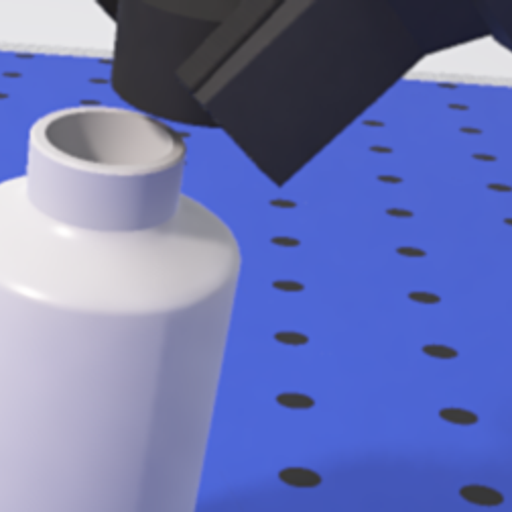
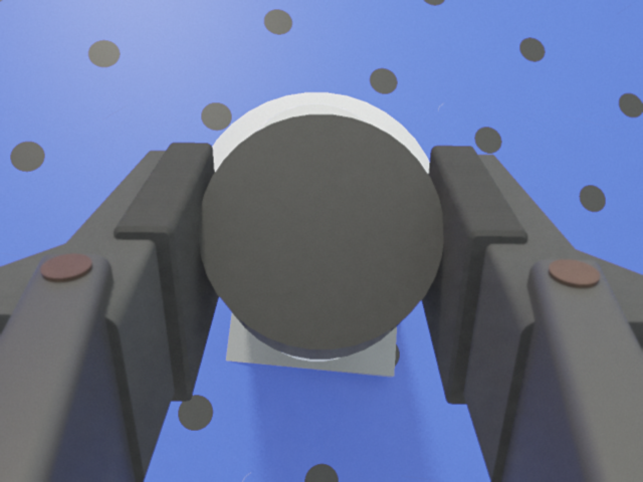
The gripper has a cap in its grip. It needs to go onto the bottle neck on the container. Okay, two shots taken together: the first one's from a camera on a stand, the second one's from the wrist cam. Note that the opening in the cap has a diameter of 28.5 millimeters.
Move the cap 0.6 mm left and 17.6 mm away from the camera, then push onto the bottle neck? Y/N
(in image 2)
Yes. It's already straight, so go ahead.
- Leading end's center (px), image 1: [204, 91]
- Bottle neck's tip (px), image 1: [108, 137]
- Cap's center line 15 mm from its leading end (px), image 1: [217, 4]
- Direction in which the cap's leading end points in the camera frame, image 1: [-0.07, 0.80, 0.60]
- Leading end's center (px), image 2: [319, 256]
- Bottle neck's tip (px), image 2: [315, 170]
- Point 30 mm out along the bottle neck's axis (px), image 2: [314, 87]
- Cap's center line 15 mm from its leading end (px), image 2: [321, 230]
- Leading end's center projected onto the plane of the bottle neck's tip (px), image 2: [319, 265]
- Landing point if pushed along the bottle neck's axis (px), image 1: [198, 128]
